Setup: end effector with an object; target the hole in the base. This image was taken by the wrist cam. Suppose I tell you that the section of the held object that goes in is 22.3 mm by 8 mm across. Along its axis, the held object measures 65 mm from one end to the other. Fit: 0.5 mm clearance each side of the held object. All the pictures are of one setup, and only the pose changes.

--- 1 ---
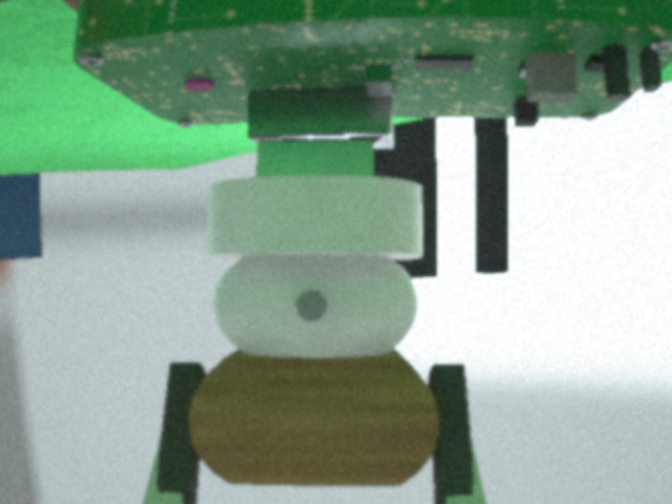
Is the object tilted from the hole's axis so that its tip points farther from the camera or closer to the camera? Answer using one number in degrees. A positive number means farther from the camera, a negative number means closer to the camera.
0

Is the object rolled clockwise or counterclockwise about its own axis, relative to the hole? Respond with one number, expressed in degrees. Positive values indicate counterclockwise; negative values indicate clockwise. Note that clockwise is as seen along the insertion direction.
-6
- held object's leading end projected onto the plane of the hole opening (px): (315, 133)
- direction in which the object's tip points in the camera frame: [0.00, -1.00, 0.01]

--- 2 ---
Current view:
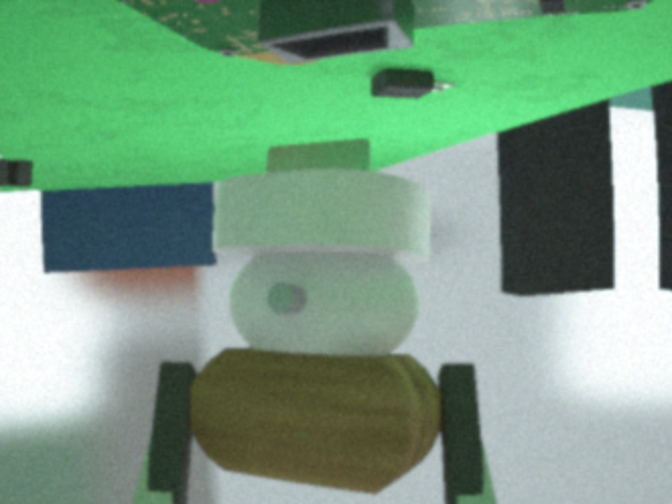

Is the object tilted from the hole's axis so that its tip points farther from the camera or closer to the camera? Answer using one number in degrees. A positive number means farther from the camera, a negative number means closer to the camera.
2

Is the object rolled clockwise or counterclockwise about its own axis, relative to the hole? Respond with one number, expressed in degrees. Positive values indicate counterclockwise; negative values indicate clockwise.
0
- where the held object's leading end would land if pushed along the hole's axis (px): (328, 47)
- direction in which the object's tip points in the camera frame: [0.03, -1.00, 0.07]

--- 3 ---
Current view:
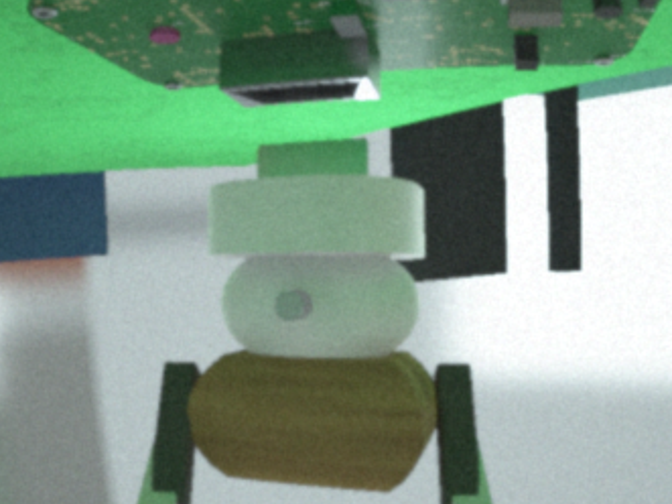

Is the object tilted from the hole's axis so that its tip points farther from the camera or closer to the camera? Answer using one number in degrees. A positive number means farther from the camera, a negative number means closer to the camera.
0

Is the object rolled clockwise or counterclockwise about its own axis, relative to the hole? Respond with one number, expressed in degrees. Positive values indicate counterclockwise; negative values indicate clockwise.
2
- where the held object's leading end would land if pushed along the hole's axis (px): (317, 97)
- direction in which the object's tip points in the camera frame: [0.00, -1.00, 0.01]

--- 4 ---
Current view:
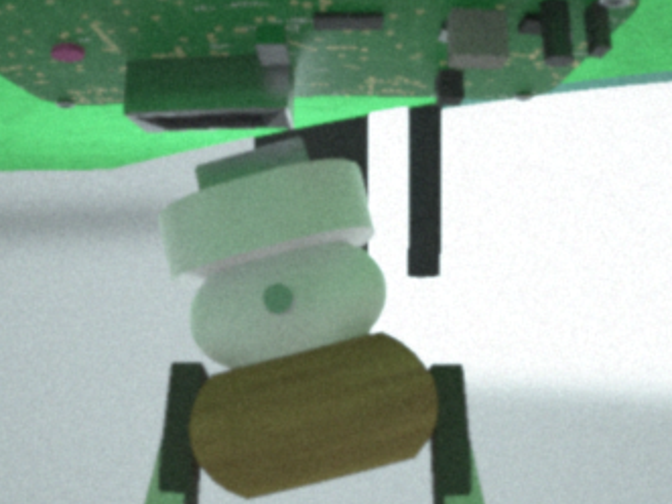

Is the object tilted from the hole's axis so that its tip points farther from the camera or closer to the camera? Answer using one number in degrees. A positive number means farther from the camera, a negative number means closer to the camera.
7

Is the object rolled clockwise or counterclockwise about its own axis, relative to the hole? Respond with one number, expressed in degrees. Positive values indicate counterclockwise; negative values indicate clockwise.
0
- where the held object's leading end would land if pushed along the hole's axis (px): (250, 140)
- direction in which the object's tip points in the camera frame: [-0.26, -0.96, 0.09]

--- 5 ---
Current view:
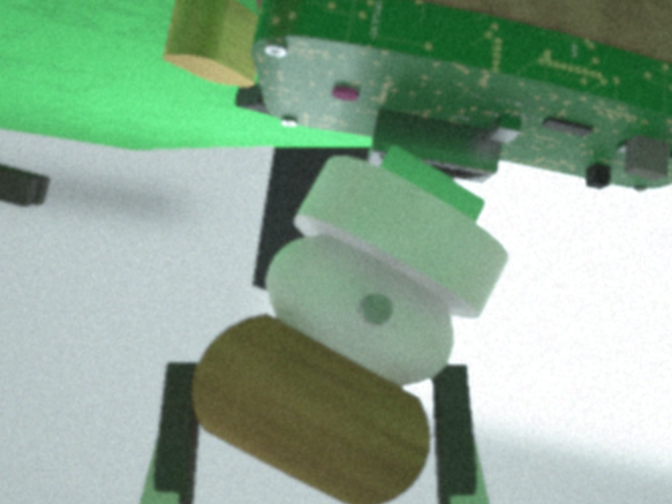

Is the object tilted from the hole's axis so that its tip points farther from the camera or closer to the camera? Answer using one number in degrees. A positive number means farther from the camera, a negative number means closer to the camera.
6

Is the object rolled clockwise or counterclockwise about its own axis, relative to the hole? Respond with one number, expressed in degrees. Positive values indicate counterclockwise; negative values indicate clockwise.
-5
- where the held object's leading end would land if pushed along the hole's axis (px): (439, 148)
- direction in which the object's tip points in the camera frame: [0.48, -0.87, 0.11]

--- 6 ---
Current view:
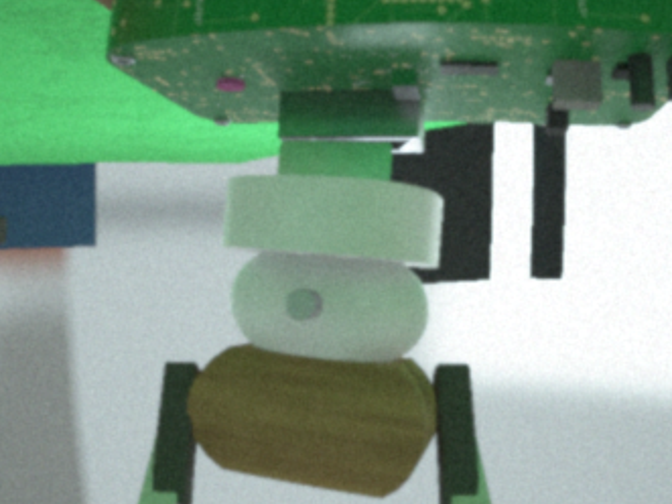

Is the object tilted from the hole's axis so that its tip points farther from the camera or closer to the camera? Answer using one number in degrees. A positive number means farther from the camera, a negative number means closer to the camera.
0

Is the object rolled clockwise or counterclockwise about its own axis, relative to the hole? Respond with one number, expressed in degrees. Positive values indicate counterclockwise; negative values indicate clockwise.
4
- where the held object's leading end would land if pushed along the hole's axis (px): (341, 133)
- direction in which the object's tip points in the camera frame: [0.09, -1.00, 0.00]
